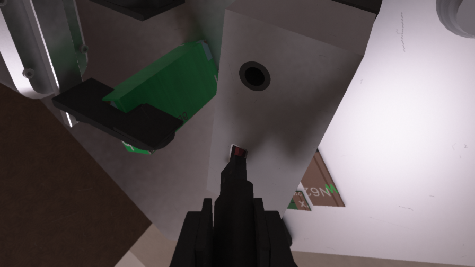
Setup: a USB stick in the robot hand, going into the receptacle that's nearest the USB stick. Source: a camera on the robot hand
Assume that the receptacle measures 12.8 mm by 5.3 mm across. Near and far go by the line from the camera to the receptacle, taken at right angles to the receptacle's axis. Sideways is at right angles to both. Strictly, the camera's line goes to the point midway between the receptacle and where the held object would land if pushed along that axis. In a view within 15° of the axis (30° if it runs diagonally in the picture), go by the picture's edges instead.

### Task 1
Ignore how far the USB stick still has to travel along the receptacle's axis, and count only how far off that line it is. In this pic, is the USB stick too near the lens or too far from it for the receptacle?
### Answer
Too far
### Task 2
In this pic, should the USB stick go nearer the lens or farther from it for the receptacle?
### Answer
Nearer
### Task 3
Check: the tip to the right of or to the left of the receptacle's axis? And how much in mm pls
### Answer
0.0 mm
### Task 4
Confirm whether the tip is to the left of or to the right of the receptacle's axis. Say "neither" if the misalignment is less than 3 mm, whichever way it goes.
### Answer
neither
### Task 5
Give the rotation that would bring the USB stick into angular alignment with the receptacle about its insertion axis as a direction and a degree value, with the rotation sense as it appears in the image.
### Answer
anticlockwise 19 deg
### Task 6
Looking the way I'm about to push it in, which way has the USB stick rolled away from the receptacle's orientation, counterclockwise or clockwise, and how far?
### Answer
Clockwise, 19°.
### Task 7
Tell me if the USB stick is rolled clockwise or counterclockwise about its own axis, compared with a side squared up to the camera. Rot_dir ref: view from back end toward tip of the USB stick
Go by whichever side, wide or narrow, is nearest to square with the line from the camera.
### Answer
clockwise
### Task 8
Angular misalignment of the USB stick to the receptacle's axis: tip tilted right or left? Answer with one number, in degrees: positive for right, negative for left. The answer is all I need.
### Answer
-24
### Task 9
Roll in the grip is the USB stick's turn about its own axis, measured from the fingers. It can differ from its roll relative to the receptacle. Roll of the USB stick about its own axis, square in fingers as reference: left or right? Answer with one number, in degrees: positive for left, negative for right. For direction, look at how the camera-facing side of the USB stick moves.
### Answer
-27
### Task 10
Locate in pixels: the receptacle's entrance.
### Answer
(237, 158)
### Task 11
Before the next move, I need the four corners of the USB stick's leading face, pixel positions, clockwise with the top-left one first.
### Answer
(234, 153), (246, 157), (231, 176), (220, 172)
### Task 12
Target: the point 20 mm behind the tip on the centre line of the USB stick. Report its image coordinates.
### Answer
(233, 214)
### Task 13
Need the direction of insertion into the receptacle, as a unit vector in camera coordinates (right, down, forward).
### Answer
[0.41, -0.63, 0.66]
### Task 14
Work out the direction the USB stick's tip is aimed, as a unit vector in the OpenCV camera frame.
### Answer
[-0.01, -0.70, 0.71]
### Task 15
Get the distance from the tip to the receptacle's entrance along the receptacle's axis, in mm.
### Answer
1.9
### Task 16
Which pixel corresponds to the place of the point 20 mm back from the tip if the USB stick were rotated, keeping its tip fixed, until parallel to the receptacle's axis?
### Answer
(206, 208)
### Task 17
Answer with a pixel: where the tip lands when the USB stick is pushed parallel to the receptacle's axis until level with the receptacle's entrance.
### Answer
(235, 161)
